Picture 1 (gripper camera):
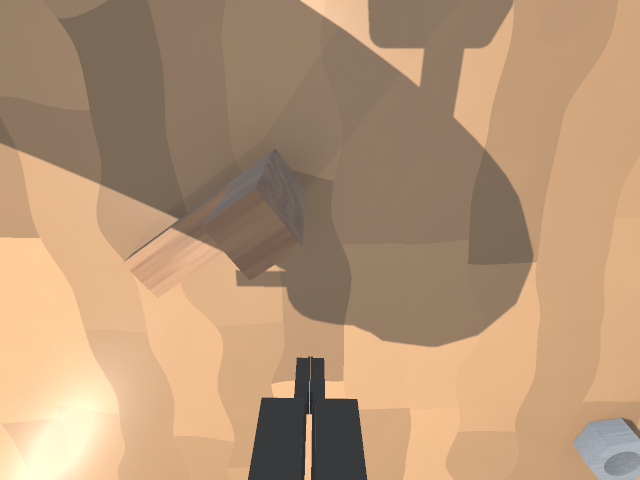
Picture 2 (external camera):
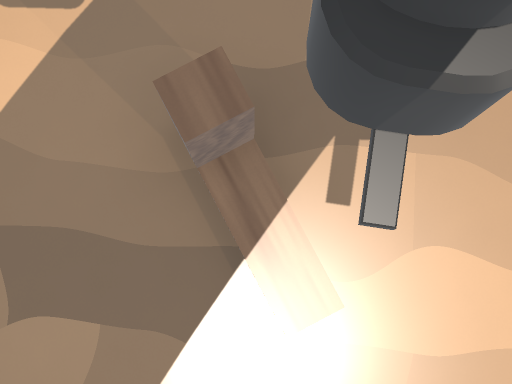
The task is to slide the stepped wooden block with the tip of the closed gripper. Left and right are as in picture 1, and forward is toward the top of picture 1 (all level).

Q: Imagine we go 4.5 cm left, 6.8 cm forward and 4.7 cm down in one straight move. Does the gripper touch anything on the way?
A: Yes
